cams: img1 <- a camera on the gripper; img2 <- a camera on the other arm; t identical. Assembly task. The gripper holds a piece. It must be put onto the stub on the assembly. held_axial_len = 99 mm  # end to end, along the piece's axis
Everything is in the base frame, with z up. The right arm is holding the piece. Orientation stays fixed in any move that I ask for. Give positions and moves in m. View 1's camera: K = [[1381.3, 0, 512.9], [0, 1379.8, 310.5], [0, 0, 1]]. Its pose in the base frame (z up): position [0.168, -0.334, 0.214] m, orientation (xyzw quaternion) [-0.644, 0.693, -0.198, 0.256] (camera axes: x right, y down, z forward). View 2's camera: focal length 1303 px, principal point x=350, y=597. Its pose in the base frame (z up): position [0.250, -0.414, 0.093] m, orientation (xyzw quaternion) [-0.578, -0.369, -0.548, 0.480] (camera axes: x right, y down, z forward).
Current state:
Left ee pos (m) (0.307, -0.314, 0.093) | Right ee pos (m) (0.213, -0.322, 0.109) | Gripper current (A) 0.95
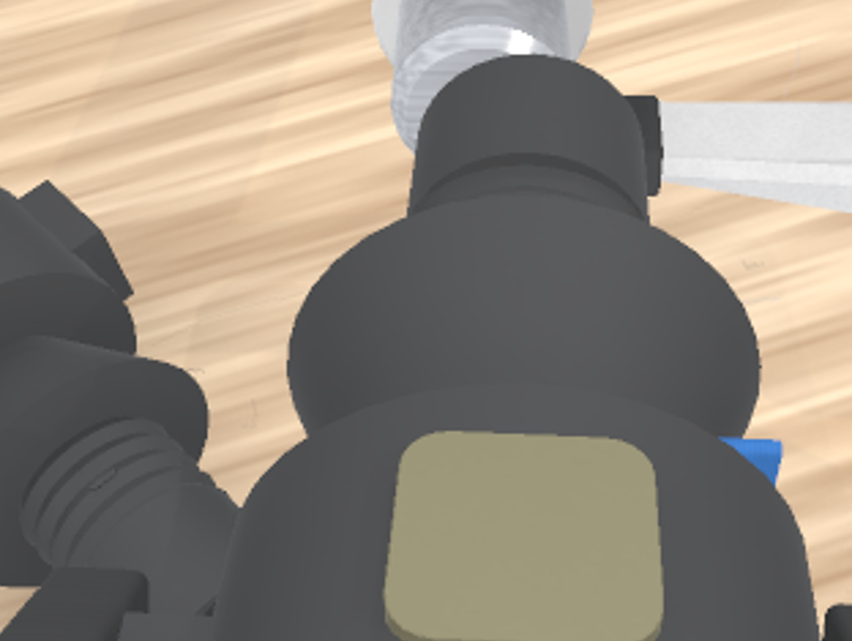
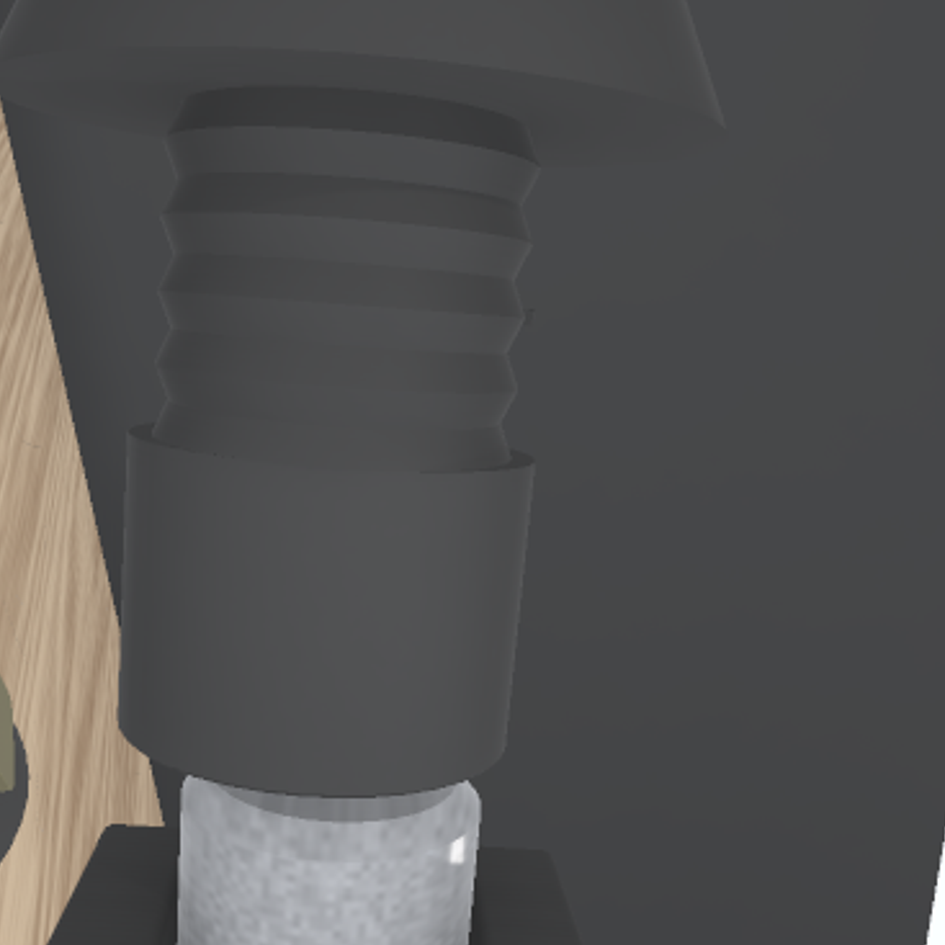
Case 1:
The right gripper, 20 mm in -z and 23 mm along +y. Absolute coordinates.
(0.213, -0.299, 0.089)
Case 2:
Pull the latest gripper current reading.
0.95 A
